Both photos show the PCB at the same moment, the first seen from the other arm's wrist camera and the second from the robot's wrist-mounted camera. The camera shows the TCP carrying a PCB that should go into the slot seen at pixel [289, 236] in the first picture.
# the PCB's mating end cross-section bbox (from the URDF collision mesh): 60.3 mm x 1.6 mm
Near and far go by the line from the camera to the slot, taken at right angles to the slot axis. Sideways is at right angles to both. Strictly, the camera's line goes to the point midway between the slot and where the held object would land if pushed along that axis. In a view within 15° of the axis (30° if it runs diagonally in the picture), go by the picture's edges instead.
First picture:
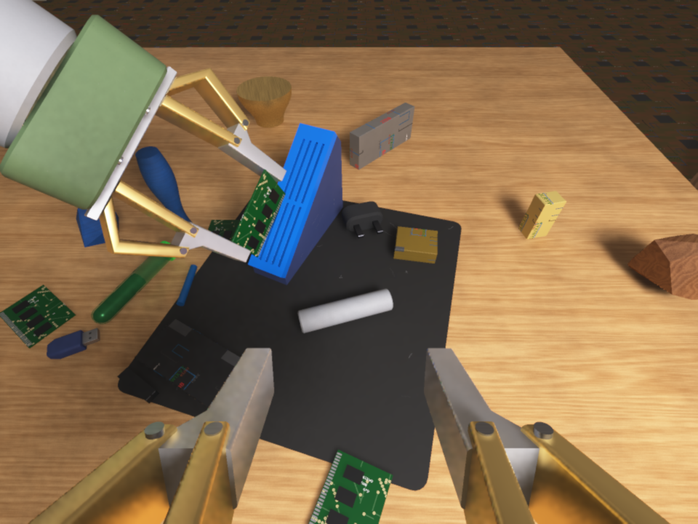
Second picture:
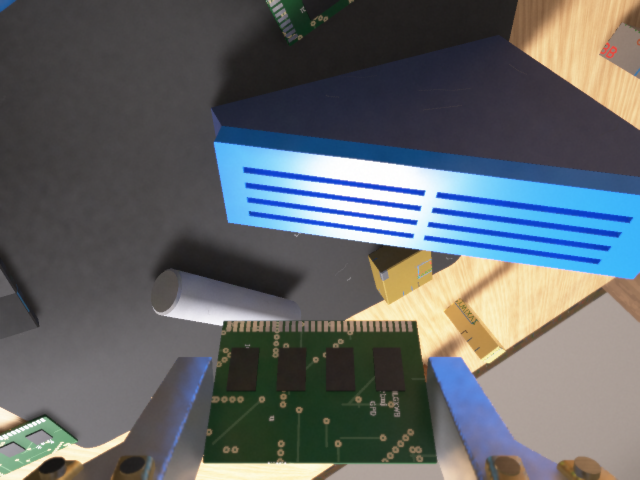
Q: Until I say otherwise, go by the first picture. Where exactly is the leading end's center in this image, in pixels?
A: (271, 225)
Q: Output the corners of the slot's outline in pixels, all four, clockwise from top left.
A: (299, 206), (301, 207), (279, 266), (277, 265)
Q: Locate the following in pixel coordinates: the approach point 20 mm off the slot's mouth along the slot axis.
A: (280, 232)
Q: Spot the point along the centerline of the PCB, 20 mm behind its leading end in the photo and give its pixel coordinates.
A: (261, 215)
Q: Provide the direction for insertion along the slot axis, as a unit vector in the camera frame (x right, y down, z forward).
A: [0.26, 0.11, 0.96]
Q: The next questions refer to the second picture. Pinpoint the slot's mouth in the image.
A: (329, 224)
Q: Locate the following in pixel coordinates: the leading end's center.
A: (319, 321)
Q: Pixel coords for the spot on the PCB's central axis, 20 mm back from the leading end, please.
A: (319, 382)
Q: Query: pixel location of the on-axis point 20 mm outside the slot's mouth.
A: (321, 267)
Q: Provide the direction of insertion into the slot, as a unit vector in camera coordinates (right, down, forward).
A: [0.16, -0.75, 0.64]
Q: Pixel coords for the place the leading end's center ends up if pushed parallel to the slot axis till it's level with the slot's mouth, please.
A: (337, 226)
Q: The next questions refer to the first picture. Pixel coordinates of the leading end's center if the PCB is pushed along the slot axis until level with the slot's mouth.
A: (290, 233)
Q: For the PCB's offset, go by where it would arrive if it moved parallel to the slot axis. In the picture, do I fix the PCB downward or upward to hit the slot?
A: Fix it downward in the picture.
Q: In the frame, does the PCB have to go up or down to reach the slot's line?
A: It has to go down in the frame.
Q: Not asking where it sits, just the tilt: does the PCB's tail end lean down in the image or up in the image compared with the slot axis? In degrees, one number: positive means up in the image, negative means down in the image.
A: +9
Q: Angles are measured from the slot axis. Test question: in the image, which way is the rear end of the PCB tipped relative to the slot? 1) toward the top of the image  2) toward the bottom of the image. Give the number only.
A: 1
